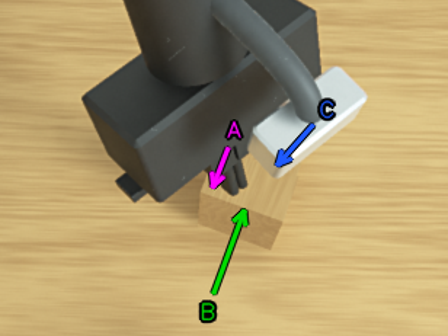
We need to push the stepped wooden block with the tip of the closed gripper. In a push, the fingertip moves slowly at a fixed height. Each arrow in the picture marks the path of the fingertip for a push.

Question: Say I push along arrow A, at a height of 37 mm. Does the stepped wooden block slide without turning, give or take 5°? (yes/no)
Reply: no
